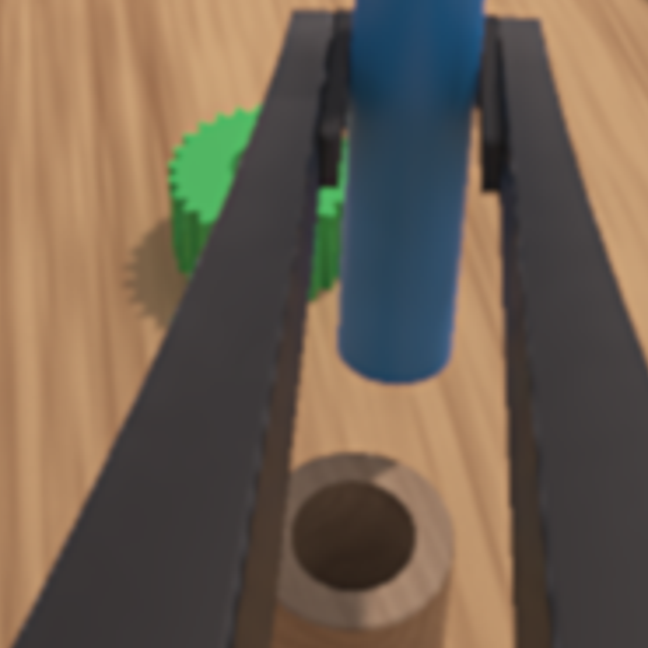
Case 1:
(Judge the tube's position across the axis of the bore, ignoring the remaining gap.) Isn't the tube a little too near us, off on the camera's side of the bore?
No
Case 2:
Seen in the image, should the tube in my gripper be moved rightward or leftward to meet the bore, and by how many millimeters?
Leftward, 3.8 mm
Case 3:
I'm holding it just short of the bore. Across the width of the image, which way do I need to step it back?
To the left.
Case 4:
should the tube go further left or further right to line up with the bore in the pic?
further left
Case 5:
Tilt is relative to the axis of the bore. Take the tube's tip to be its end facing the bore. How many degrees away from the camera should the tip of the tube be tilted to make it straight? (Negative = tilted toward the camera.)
10°
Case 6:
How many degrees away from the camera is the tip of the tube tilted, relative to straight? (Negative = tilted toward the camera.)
-10°
